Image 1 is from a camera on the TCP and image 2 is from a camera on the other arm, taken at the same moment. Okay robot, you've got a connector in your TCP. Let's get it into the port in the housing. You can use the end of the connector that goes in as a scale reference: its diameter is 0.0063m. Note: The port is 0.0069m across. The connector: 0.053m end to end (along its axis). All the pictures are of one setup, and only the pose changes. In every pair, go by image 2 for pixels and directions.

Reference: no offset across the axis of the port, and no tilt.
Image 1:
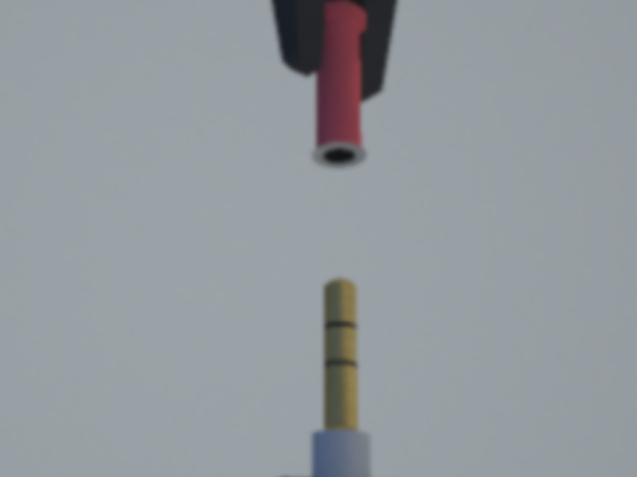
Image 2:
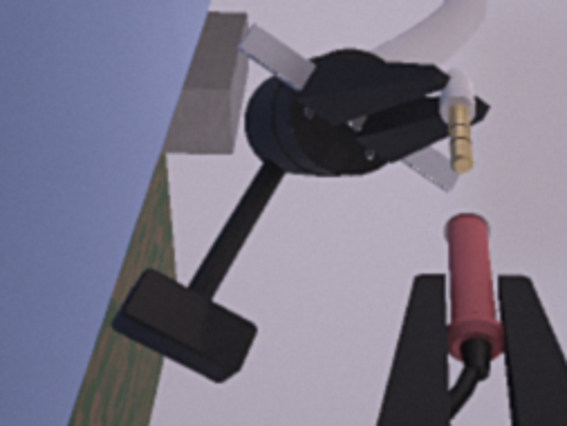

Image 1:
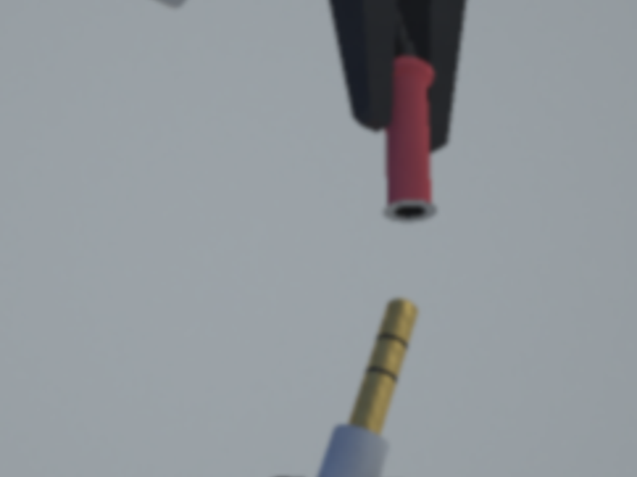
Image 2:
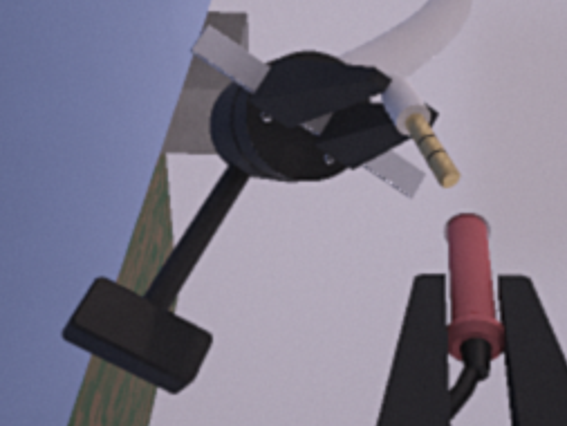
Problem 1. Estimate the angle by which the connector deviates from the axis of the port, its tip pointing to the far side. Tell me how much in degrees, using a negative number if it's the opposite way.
6

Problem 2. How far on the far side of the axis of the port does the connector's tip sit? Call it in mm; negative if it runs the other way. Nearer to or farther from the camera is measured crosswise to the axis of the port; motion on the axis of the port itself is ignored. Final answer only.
0.2

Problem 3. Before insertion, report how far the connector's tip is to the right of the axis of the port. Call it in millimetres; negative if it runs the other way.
-3.3

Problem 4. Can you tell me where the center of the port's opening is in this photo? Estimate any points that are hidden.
x=467, y=231

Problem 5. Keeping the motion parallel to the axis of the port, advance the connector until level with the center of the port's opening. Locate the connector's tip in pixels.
x=453, y=233

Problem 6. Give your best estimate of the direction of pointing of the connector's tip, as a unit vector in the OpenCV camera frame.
[0.30, 0.51, -0.80]

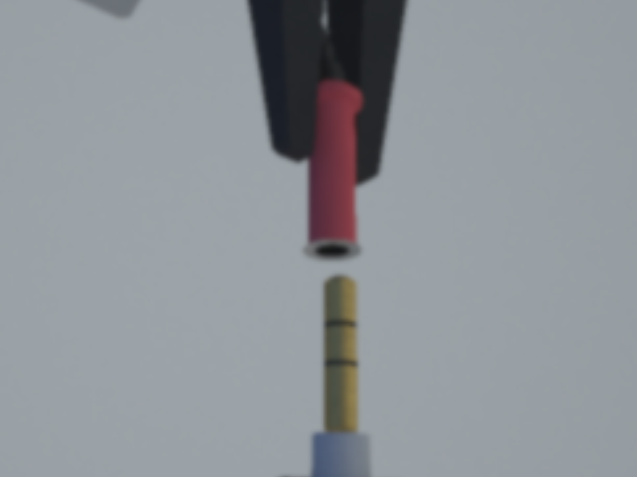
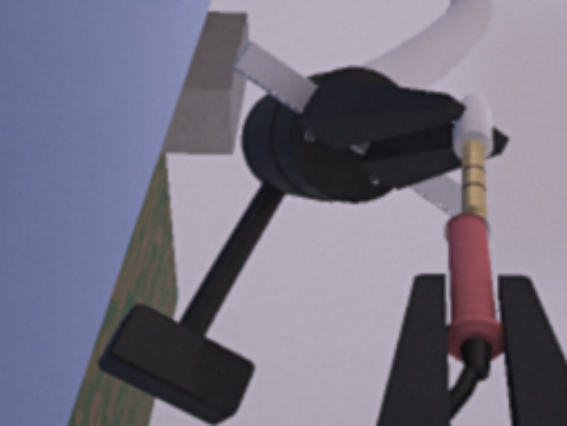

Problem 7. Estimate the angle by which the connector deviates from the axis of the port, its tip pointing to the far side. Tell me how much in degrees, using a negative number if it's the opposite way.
3

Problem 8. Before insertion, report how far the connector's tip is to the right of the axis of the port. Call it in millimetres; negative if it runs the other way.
2.1

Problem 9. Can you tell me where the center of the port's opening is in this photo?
x=467, y=231

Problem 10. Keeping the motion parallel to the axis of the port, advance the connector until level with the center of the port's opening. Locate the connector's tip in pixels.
x=475, y=231

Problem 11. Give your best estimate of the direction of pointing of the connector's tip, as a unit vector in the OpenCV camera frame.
[-0.09, 0.52, -0.85]
